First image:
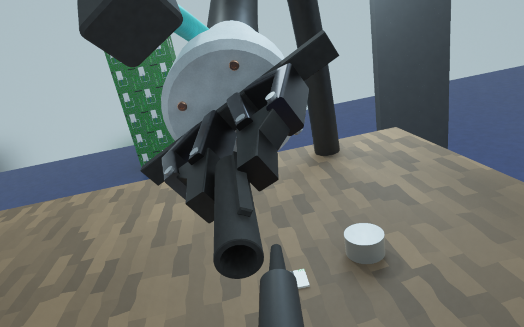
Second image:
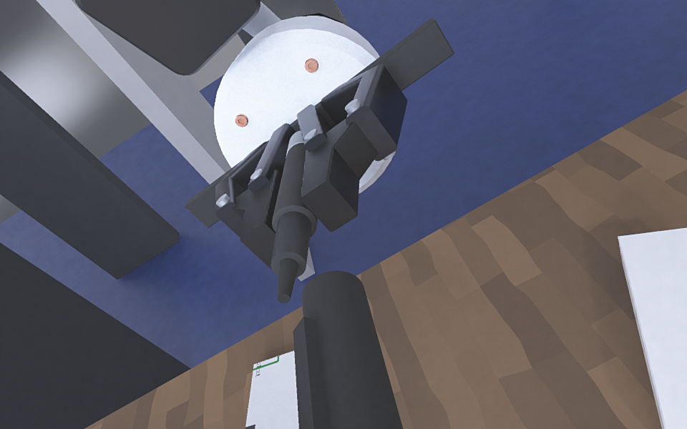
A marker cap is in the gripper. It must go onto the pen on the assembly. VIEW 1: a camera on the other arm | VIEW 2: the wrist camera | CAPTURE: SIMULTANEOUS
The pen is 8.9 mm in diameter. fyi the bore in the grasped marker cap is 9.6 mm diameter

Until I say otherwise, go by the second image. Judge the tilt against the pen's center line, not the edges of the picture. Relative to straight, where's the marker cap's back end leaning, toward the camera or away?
It's leaning toward the camera.
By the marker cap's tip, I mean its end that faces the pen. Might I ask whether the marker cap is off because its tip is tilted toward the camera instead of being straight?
No
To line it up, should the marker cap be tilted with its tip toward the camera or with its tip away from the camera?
Tilt it 2° with its tip toward the camera.
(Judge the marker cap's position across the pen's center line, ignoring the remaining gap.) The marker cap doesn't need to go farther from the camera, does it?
Yes, it does.
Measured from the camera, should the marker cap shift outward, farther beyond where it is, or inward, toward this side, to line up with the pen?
Outward
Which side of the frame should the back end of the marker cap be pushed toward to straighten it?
Left
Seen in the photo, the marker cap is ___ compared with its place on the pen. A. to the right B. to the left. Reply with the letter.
A
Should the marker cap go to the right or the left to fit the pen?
It should go to the left.
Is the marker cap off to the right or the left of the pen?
It's off to the right.
